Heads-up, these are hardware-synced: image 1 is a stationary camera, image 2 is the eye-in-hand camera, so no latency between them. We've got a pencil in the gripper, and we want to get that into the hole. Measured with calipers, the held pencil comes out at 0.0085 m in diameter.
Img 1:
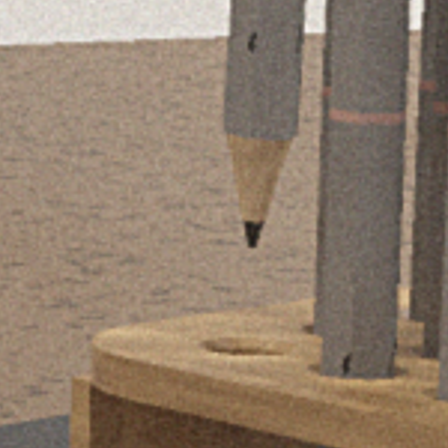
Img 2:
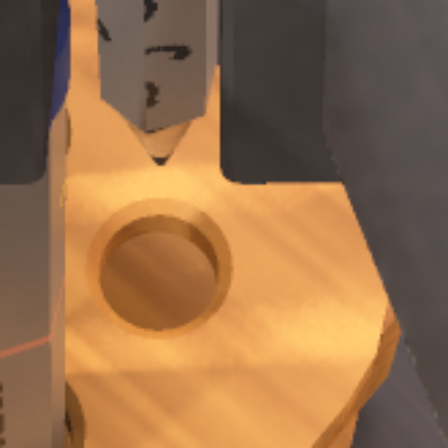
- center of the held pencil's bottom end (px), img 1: (251, 247)
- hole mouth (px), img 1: (247, 346)
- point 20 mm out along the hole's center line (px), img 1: (253, 167)
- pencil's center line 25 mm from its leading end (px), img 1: (267, 18)
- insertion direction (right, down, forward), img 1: [-0.04, 0.97, 0.25]
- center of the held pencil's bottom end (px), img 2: (160, 160)
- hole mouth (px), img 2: (159, 267)
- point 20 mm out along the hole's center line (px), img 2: (168, 161)
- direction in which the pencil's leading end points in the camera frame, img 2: [-0.05, 0.62, 0.78]
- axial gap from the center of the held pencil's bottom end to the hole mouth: 11.7 mm
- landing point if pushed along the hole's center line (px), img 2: (156, 222)
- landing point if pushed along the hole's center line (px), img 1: (248, 352)
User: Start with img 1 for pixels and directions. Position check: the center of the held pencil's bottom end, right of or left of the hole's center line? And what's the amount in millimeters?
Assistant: right, 0.1 mm
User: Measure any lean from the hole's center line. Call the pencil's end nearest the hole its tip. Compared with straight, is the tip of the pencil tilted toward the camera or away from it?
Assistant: The tip is tilted 3° away from the camera.
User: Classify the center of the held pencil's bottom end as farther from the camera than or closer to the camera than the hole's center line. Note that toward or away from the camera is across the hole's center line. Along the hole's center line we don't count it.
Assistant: closer
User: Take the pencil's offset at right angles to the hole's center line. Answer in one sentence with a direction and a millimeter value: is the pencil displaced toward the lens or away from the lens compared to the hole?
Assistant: It is displaced 3.6 mm toward the lens.
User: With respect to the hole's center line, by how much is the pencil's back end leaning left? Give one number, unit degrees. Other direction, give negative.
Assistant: -2
